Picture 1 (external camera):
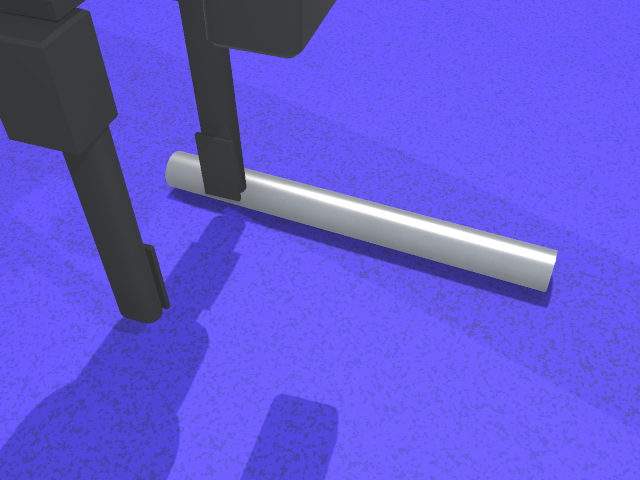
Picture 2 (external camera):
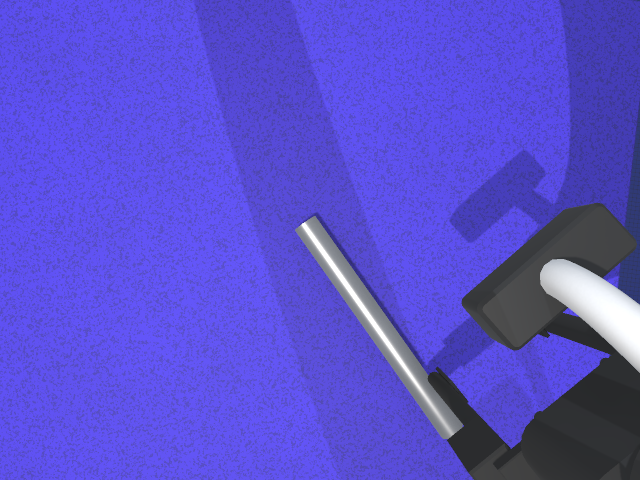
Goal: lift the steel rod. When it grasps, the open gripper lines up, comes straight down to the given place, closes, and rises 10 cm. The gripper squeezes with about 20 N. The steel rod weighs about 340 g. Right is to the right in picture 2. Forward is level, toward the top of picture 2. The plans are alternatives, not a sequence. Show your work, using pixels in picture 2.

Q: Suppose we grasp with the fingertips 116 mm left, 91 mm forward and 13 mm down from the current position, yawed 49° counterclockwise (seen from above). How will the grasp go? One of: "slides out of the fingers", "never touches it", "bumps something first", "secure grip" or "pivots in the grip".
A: Open fingertips: (309, 259) and (313, 173)
Their height above the table: 3 mm
Way in: a finger hits the steel rod at (320, 261).
Answer: bumps something first

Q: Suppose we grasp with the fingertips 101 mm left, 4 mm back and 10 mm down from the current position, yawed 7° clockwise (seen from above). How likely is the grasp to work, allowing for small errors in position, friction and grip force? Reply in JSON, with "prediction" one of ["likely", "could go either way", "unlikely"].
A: Open fingertips: (295, 373) and (369, 327)
Their height above the table: 7 mm
Way in: a finger hits the steel rod at (383, 333).
Answer: {"prediction": "unlikely"}

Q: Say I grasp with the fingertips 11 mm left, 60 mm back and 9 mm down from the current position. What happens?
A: Open fingertips: (426, 457) and (495, 402)
Their height above the table: 8 mm
Way in: clear.
The fingers overlap it by 10 mm from their tips.
Width at the pads: 16 mm
Once gripped, the pads press on it head-on.
Weight: about 340 g
Center of mass: (378, 326), 88 mm horizontally from the middle of where it's gripped
That's more twist than the pads can resist.
Answer: It swings in the fingers, since they grip too far from its center of mass.
